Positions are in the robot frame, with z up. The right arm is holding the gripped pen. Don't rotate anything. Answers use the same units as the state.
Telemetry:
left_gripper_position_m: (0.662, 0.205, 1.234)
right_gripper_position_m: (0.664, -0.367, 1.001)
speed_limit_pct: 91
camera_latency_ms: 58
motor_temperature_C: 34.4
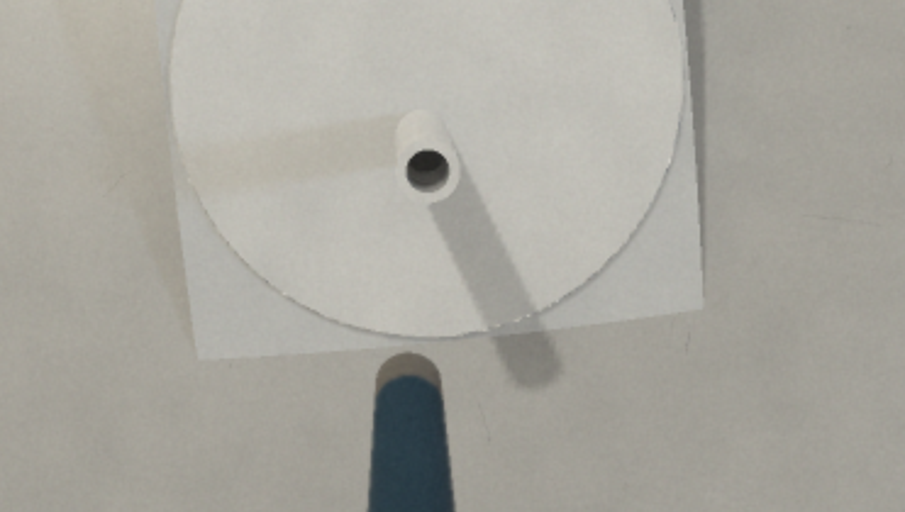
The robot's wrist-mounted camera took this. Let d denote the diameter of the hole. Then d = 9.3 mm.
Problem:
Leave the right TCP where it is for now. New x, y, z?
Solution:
(0.664, -0.367, 1.001)

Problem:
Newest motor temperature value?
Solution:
34.4 C
